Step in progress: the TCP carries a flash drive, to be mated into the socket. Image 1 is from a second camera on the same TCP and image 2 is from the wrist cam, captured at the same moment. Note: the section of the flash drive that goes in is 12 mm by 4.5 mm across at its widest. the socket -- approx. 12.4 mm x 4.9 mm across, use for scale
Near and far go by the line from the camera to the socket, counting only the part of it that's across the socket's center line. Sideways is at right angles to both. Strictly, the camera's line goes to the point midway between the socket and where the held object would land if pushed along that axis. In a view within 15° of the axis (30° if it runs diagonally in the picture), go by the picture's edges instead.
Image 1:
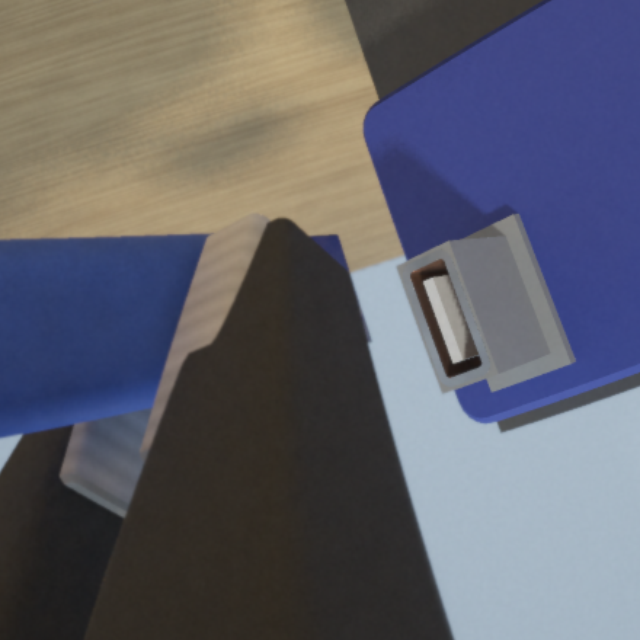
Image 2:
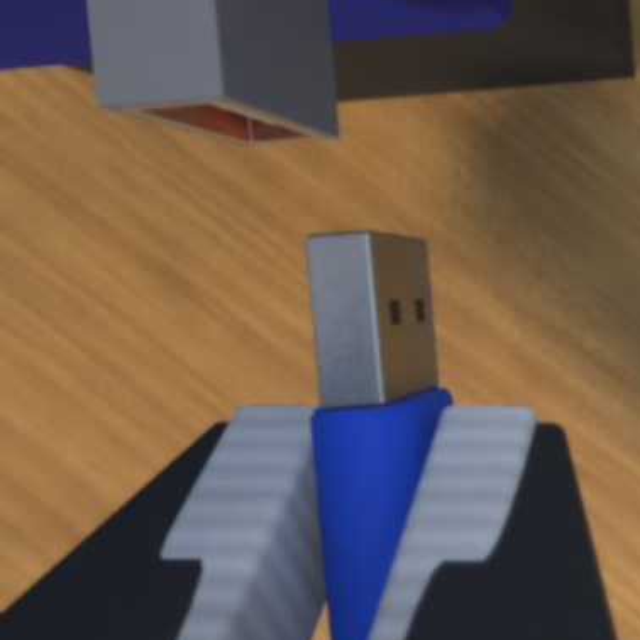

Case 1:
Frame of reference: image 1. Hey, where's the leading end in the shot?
[341, 294]

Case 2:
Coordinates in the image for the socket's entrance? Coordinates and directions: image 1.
[445, 318]

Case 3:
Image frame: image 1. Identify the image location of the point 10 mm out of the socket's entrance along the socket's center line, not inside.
[390, 331]

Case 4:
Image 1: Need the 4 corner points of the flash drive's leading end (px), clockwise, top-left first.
[309, 247], [339, 233], [374, 342], [343, 354]

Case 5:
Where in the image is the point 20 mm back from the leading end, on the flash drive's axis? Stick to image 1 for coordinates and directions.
[195, 313]

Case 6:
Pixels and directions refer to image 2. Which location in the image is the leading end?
[370, 236]

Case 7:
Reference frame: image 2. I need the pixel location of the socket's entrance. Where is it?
[233, 124]

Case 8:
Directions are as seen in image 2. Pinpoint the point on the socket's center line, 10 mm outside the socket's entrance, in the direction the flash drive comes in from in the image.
[246, 272]

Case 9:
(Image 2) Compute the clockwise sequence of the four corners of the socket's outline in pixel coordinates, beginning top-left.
[135, 109], [214, 102], [313, 136], [248, 141]

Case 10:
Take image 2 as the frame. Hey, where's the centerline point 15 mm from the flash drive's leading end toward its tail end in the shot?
[388, 438]

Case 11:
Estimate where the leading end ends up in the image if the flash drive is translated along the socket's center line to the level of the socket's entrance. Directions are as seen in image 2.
[361, 131]

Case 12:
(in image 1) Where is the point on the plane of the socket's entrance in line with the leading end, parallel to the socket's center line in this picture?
[384, 287]

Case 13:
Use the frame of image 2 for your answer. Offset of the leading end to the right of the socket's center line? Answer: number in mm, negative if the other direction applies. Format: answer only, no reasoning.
8.2

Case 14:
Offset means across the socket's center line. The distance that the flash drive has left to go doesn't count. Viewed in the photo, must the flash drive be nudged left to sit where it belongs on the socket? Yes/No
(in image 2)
Yes

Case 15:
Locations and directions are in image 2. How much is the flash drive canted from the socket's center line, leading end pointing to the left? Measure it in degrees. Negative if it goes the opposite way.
0

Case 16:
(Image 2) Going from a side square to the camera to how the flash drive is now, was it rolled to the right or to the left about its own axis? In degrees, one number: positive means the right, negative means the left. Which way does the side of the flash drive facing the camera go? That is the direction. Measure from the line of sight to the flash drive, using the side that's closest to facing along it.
-21

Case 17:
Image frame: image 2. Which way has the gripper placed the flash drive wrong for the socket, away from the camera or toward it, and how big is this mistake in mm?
Away from the camera, 2.6 mm.

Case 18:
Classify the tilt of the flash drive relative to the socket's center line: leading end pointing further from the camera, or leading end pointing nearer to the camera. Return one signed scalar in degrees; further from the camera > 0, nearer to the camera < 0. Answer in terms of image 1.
0
